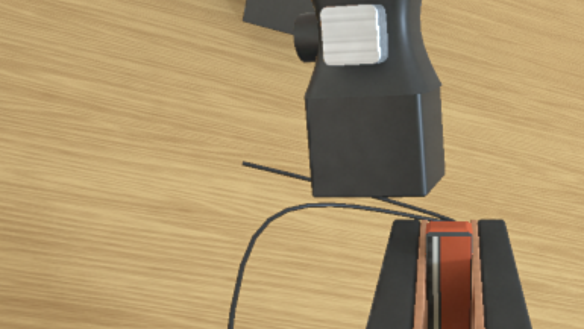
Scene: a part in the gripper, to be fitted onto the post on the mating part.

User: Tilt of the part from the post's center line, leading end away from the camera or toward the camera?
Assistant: Toward
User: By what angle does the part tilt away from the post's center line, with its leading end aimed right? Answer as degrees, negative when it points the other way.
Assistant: 2
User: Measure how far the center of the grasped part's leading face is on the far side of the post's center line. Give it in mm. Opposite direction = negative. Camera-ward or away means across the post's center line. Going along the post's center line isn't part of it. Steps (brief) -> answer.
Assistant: Leading end at [381, 186], post at [448, 224]
Gap along the axis ≈ 2.9 mm
Pushed straight on, it lands at [382, 203]
Its miss has a component of 23.3 px away from the camera
Scale that way ≈ 4.26 px/mm
Offset = 23.3 / 4.26 = 5.5 mm
Answer: 5.5
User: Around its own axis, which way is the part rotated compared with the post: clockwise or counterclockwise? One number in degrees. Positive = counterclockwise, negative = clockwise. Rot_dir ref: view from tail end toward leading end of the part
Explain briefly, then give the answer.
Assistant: Across its leading end, its midline runs from [327, 186] to [437, 185]
Matched to the post, that would run from [324, 189] to [438, 182]
So it's rolled about 11° clockwise
Answer: -11
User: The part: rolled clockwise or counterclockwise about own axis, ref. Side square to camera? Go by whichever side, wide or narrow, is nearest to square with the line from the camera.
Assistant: Clockwise
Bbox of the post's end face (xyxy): [429, 220, 468, 229]
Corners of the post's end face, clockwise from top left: [430, 220], [467, 220], [468, 229], [429, 229]
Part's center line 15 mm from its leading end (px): [374, 78]
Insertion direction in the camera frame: [0.00, 0.91, 0.41]
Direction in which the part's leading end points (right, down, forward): [0.06, 0.99, 0.08]
